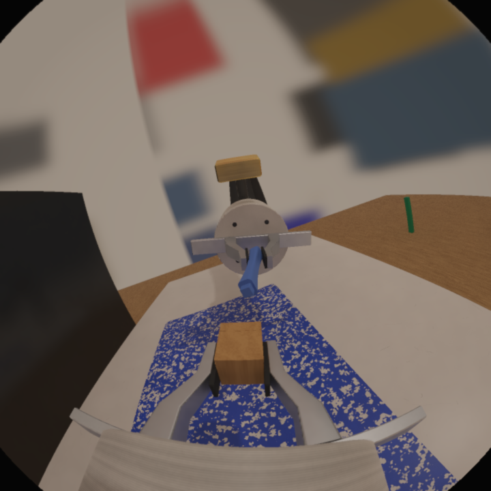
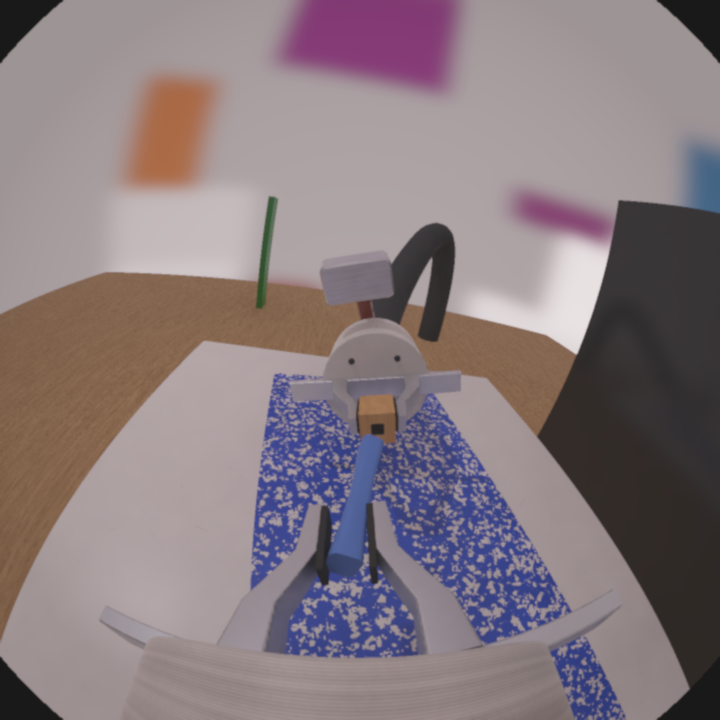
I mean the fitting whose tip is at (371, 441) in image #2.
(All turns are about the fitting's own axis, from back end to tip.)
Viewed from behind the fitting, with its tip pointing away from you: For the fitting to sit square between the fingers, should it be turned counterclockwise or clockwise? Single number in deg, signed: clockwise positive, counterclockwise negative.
-23
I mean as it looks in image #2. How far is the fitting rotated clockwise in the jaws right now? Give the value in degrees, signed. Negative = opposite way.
23
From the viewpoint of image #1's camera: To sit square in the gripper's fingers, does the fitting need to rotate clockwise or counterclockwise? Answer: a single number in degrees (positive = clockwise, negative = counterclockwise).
23
